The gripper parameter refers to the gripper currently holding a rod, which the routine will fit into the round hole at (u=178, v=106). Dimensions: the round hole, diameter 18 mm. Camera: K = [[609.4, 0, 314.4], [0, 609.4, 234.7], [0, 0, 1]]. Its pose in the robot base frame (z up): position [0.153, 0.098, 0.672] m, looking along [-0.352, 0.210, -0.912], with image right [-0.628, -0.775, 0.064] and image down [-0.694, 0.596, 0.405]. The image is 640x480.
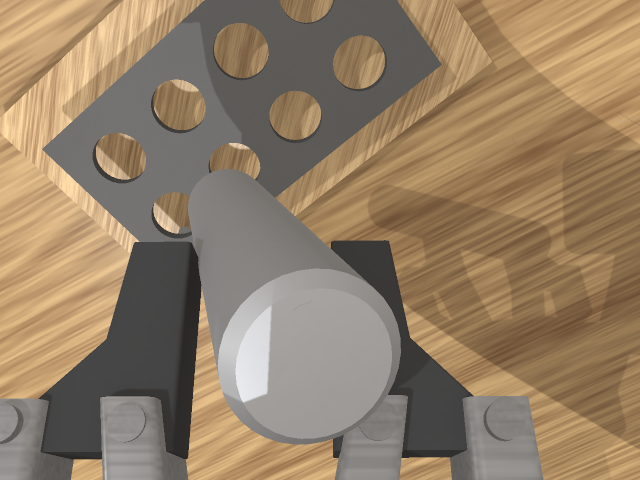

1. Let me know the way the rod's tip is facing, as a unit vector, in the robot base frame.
[-0.04, 0.25, -0.97]

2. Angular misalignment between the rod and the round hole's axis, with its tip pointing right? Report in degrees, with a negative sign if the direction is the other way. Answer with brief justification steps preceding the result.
Tip at [227, 207]
50 mm back along its center line: [258, 263]
If it were straight, that would be at [205, 326]
The difference has a component of 56.2 px right
At about 6.67 px/mm, that's 56.2 / 6.67 = 8.4 mm
Its back end leans asin(8.4 / 50) = 10° that way, so its tip points left
Final answer: -10

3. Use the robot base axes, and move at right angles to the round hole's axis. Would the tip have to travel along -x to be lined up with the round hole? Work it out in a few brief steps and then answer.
Move right ≈ -21.0 mm, along [-0.63, -0.78, 0.00]
Move down in the image ≈ -6.8 mm, along [-0.78, 0.63, 0.00]
x: -21.0 × -0.63 + -6.8 × -0.78 = 18.5 mm
Final answer: No

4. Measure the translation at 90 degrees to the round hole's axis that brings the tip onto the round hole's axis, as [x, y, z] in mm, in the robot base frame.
[18.5, 12.0, 0.0]

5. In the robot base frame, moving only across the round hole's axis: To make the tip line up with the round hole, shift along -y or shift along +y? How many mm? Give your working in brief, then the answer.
Move right ≈ -21.0 mm, along [-0.63, -0.78, 0.00]
Move down in the image ≈ -6.8 mm, along [-0.78, 0.63, 0.00]
y: -21.0 × -0.78 + -6.8 × 0.63 = 12.1 mm
Final answer: 12.1 mm +y

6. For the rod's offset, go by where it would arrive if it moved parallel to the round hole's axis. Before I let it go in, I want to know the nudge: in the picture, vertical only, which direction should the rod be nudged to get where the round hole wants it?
Up

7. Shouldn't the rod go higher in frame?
Yes

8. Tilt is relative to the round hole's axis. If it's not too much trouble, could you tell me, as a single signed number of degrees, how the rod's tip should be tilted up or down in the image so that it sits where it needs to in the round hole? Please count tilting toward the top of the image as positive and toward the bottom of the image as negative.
+11°

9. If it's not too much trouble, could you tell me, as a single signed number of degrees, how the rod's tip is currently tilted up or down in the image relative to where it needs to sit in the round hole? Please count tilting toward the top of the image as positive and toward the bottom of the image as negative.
-11°
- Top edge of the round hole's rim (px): [175, 79]
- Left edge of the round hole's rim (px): [151, 107]
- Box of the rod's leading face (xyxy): [194, 174, 259, 238]
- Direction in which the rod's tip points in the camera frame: [-0.23, -0.21, 0.95]

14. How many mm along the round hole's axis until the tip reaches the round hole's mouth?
Hard to tell when looking along the axis: about 72 to 95 mm. A look from the side would settle it.
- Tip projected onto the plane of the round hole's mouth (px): [242, 126]
